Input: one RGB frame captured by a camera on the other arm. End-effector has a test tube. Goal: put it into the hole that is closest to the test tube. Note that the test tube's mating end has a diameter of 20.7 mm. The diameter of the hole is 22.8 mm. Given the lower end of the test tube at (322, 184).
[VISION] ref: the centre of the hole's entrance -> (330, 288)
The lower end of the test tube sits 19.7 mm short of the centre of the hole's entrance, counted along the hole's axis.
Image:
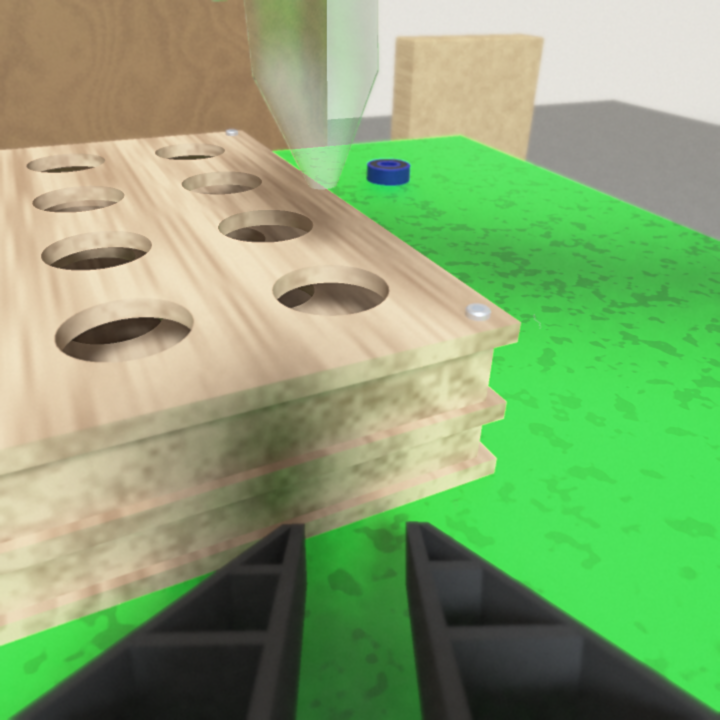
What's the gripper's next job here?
Swing the test tube's upper end 2.8° right and 2.6° away from the camera, pivoting on its tip. Shift the test tube 1.4 mm right and 2.1 mm towards the camera. Then slide it straight in.
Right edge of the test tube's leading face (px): (336, 183)
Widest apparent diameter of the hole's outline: 117 px
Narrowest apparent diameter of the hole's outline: 51 px
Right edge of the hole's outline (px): (389, 288)
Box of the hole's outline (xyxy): [272, 265, 389, 315]
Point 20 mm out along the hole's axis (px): (330, 186)
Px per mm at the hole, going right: 5.1
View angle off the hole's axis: 64.5°
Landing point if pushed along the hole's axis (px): (323, 283)
